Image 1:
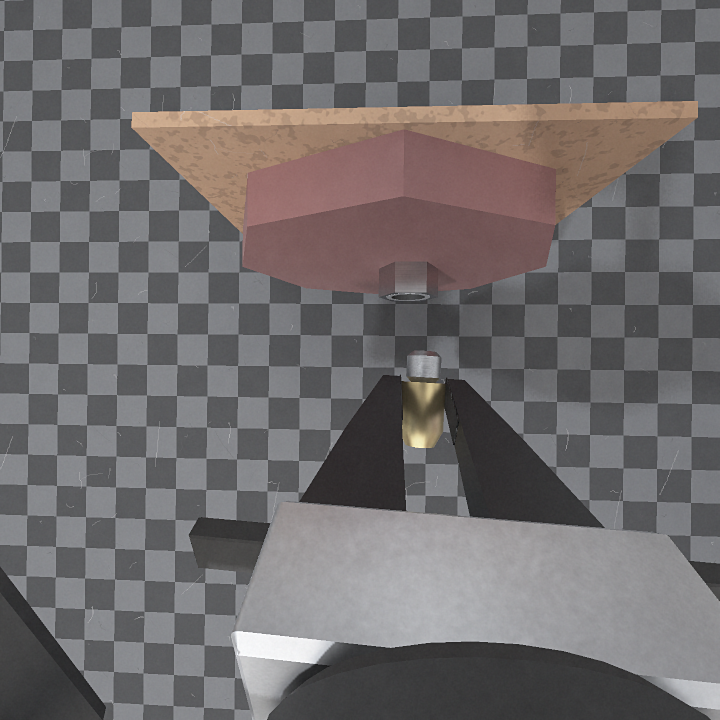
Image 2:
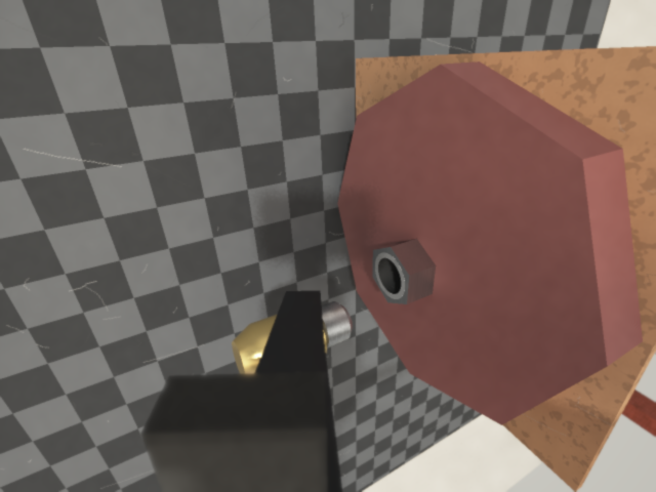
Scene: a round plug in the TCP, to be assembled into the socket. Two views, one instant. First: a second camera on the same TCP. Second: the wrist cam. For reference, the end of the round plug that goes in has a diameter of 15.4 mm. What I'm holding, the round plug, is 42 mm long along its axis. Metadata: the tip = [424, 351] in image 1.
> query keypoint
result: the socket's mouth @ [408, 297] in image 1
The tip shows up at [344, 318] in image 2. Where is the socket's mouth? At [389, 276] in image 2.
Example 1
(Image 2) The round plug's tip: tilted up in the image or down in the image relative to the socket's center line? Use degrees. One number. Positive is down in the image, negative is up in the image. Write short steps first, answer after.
Tip at [344, 318]
30 mm back along its center line: [272, 346]
If it were straight, that would be at [271, 347]
The difference has a component of 0.3 px up in the image
At about 2.91 px/mm, that's 0.3 / 2.91 = 0.1 mm
Its back end leans asin(0.1 / 30) = 0° that way
Answer: 0
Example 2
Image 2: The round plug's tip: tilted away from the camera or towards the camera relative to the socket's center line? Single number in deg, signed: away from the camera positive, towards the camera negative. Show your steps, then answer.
If it were straight, the round plug would be seen about 67° from end-on
It's seen about 63° from end-on
Its back end leans 67 - 63 = 4° towards the camera, so its tip points away from the camera
Answer: 4
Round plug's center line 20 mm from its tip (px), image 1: [422, 395]
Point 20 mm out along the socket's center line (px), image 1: [407, 339]
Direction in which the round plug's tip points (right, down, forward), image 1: [0.06, -1.00, 0.05]
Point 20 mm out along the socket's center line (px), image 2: [348, 290]
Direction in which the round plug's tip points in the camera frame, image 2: [0.86, -0.23, 0.46]
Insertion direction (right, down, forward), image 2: [0.88, -0.26, 0.40]
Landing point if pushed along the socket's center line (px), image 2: [397, 297]
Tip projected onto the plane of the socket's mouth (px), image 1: [425, 294]
